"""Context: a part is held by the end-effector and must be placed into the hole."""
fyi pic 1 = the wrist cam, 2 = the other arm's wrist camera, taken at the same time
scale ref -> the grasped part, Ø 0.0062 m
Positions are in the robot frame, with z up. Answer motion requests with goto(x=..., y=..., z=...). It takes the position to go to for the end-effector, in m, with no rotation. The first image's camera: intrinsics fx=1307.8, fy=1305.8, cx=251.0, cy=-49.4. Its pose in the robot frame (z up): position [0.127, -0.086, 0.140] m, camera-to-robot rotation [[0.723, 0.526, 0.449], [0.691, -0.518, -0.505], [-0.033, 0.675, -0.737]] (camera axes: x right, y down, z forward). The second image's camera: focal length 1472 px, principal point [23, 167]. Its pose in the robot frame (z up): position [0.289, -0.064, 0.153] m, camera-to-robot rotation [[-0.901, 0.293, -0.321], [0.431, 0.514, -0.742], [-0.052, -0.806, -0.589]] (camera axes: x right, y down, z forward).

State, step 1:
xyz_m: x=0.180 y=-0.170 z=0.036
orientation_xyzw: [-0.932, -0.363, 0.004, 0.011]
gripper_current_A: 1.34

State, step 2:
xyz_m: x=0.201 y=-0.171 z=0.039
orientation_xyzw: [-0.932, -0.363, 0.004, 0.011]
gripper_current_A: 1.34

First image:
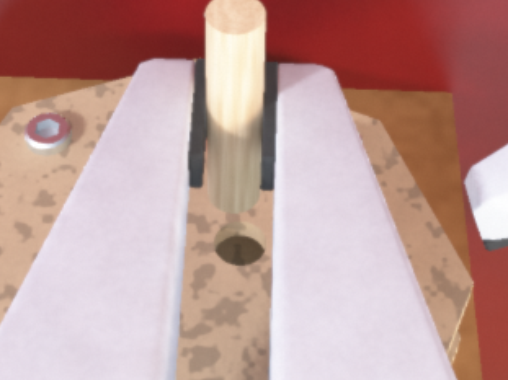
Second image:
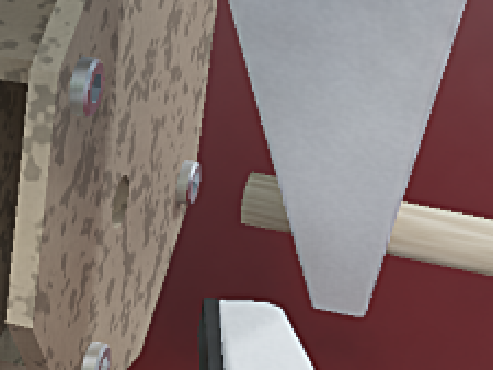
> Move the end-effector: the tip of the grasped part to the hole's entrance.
goto(x=0.212, y=-0.182, z=0.035)
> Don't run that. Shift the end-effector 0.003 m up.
goto(x=0.201, y=-0.171, z=0.042)
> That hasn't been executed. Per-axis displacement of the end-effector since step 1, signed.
x=0.021 y=-0.001 z=0.003
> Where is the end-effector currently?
x=0.201 y=-0.171 z=0.039
